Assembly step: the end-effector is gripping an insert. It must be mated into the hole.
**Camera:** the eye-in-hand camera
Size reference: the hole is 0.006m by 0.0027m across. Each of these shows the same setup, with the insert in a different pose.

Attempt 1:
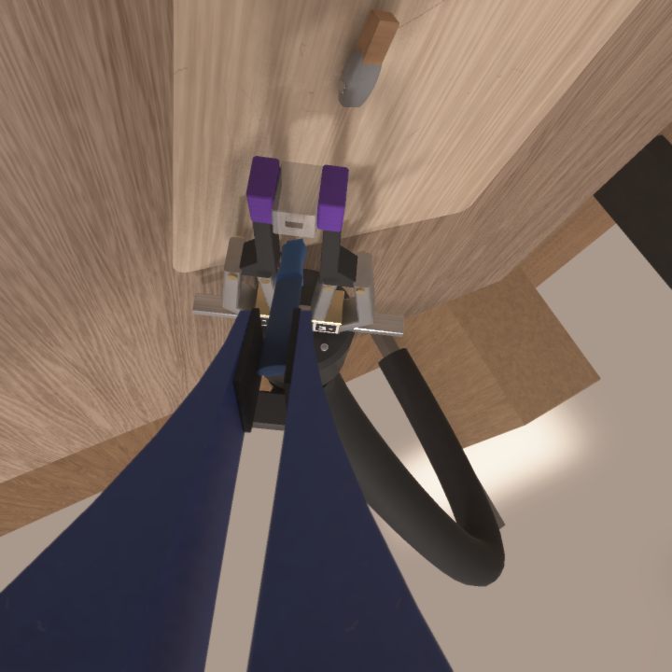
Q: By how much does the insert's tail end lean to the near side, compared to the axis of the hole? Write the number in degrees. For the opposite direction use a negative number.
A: 23

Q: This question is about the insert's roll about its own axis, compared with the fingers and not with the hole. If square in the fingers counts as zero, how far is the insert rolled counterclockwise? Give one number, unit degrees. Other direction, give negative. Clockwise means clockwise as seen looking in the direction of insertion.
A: 11

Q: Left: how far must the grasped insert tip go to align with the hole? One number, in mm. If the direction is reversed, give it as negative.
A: 1.5

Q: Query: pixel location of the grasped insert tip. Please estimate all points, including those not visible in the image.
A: (295,242)

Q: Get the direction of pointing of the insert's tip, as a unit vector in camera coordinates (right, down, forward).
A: [0.00, -0.62, 0.78]

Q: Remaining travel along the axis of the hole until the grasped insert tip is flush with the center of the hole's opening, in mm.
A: 7.2 mm

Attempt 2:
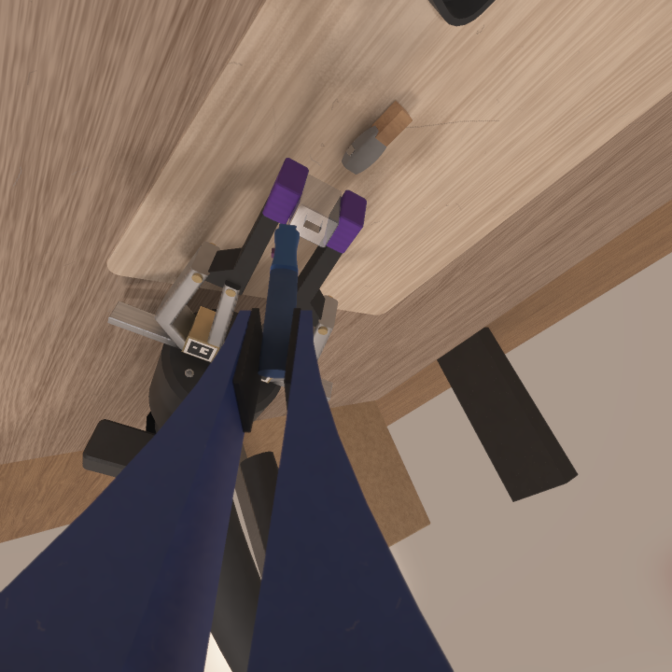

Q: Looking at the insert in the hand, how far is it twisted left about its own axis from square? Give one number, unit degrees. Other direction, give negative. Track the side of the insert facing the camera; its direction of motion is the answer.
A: -9

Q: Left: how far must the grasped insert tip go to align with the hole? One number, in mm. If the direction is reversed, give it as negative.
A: -8.0

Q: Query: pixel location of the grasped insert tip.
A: (287,227)

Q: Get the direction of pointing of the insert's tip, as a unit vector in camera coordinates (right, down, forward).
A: [-0.04, -0.70, 0.71]

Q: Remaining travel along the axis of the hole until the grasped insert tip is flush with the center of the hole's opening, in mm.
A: 7.2 mm
